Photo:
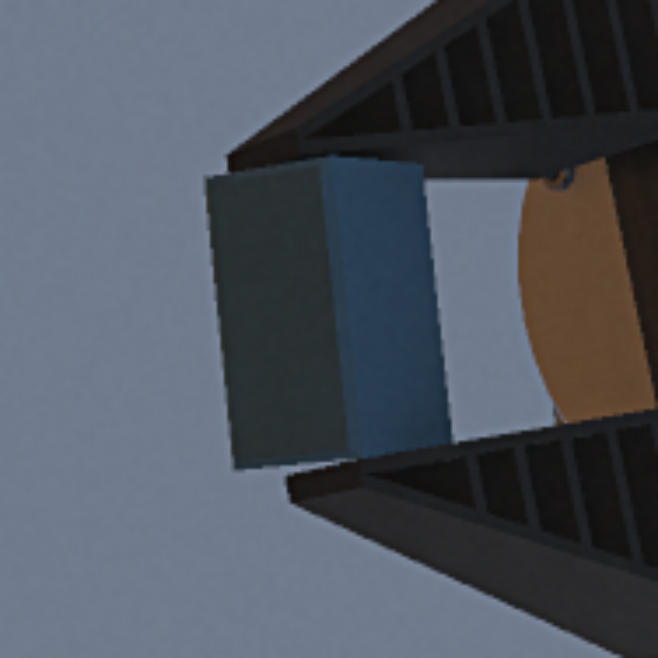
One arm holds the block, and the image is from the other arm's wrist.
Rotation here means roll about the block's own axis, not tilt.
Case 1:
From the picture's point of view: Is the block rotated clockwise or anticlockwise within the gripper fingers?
clockwise
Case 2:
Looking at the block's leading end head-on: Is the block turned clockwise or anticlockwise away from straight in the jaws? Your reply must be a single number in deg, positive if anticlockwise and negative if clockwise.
-5
